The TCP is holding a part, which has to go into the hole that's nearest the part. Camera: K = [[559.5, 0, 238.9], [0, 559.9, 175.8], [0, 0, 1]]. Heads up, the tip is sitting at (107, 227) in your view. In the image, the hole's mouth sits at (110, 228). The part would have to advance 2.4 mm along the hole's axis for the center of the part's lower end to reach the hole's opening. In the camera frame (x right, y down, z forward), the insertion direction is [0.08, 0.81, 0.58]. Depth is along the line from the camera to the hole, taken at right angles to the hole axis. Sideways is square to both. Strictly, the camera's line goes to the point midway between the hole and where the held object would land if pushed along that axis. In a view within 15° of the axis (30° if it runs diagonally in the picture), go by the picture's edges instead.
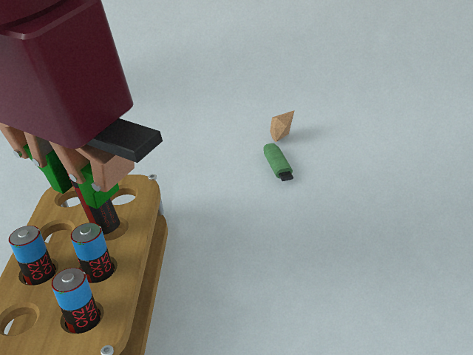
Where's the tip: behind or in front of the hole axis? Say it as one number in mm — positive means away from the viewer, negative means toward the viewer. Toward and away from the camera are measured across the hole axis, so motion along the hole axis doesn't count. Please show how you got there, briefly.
Tip at (107, 227), hole at (110, 228)
Gap along the axis ≈ 2.4 mm
Pushed straight in, it lands at (108, 230)
Its miss has a component of 1.4 px toward the viewer
Scale that way ≈ 1.18 px/mm
Offset = 1.4 / 1.18 = 1.2 mm
Answer: -1.2
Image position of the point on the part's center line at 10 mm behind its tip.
(100, 211)
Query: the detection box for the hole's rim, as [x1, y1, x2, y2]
[95, 218, 125, 238]
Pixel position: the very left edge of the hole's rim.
(95, 232)
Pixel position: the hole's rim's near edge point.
(113, 237)
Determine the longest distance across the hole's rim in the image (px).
31
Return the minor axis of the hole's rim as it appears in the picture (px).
19
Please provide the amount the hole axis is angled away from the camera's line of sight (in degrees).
52
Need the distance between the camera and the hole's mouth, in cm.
30.4 cm
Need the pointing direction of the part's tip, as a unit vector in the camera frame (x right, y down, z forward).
[0.23, 0.84, 0.49]
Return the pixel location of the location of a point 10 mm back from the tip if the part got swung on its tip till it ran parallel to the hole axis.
(102, 212)
